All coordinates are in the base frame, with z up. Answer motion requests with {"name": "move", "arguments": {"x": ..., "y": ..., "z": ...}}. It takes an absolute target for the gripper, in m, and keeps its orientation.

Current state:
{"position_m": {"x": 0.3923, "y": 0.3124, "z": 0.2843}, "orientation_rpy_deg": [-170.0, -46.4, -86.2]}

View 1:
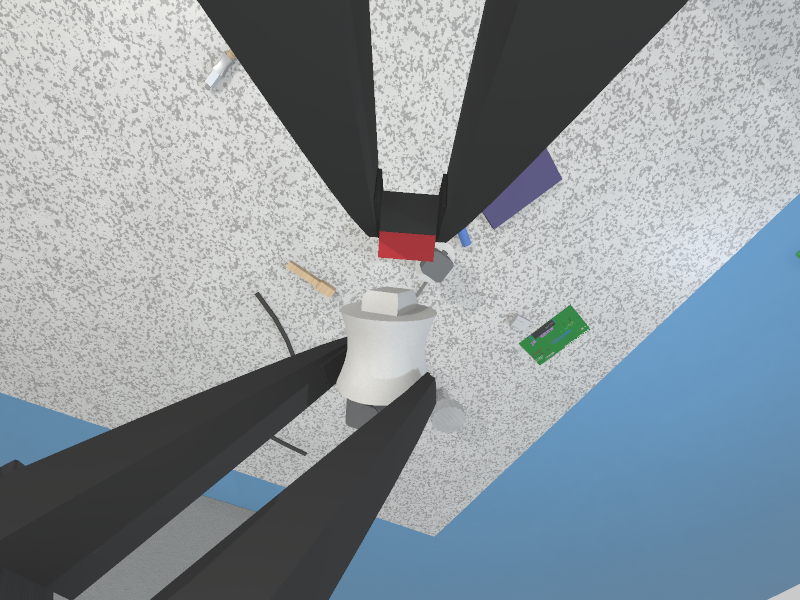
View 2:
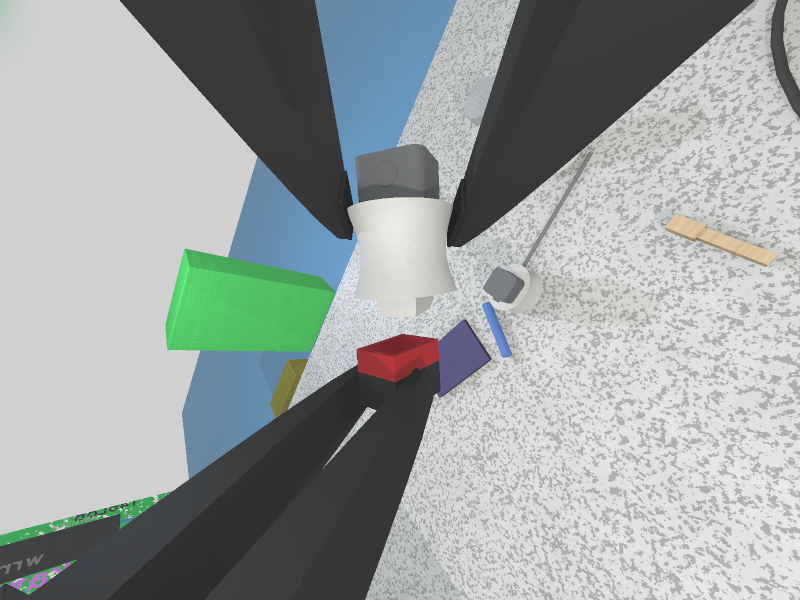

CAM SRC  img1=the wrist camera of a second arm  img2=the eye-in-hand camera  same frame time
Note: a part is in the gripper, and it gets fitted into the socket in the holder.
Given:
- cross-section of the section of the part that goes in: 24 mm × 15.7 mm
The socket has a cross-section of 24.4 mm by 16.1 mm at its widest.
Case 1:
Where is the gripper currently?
{"x": 0.3923, "y": 0.3124, "z": 0.2843}
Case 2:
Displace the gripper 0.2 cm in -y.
{"name": "move", "arguments": {"x": 0.3923, "y": 0.3104, "z": 0.2843}}
